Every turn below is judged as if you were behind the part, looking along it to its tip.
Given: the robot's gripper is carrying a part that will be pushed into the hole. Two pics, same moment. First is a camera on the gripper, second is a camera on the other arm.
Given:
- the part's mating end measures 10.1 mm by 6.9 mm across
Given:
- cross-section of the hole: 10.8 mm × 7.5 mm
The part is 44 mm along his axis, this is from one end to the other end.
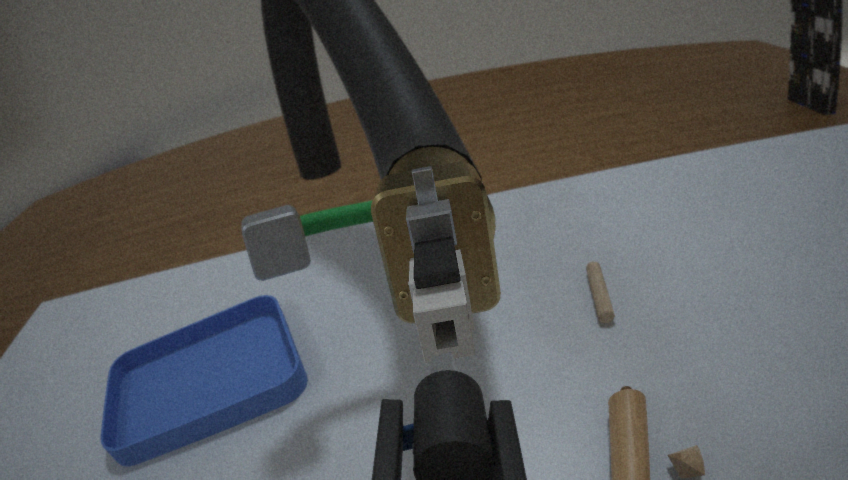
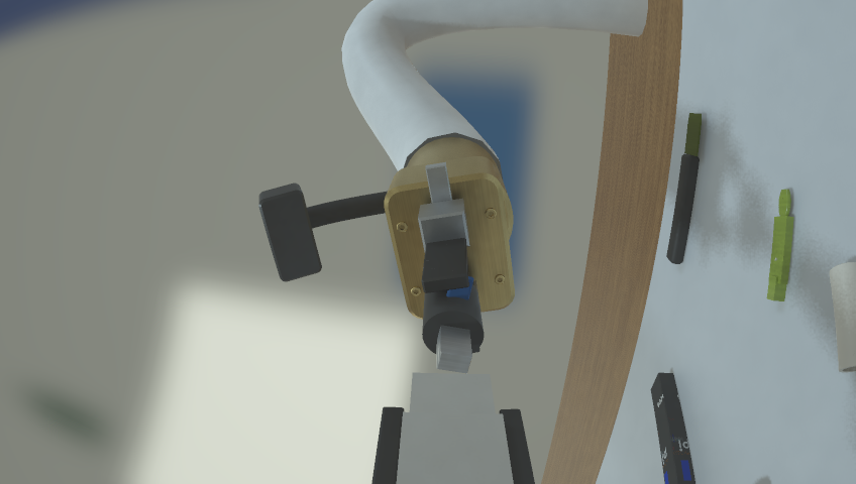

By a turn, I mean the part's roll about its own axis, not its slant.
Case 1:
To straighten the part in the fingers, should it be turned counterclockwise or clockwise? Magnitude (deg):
Clockwise, 21.0°

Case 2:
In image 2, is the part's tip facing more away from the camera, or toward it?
Toward

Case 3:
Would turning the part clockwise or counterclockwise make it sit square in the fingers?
Clockwise
